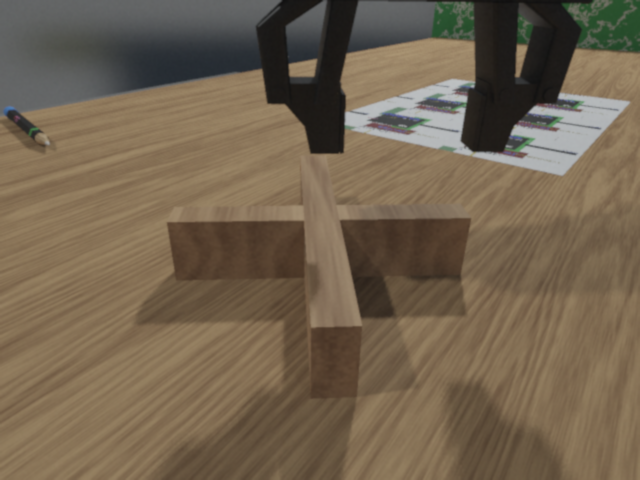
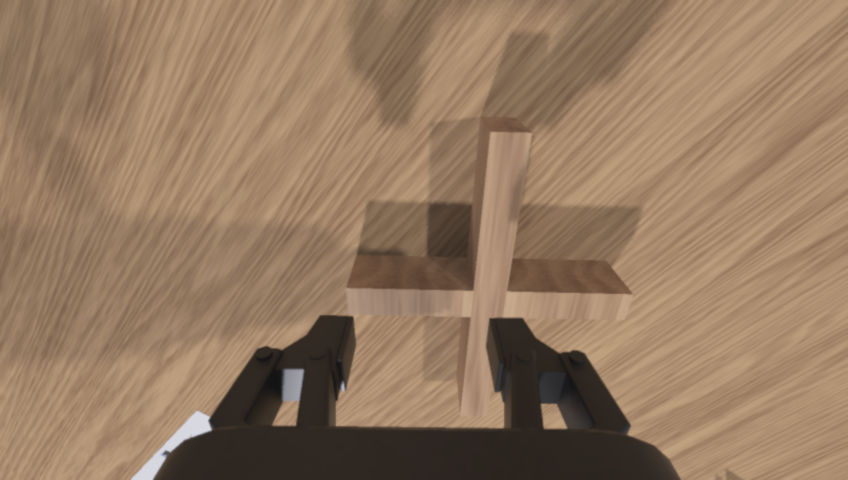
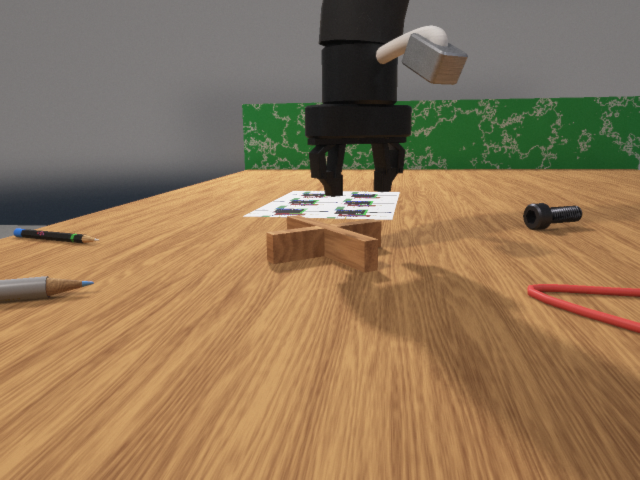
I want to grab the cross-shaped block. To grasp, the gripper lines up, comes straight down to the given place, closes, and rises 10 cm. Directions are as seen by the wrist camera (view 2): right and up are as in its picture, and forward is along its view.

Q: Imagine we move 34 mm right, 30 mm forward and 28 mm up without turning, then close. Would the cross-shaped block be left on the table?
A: No.

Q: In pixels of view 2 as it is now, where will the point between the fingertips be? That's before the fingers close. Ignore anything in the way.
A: (501, 248)

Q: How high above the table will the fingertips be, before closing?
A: 19 mm
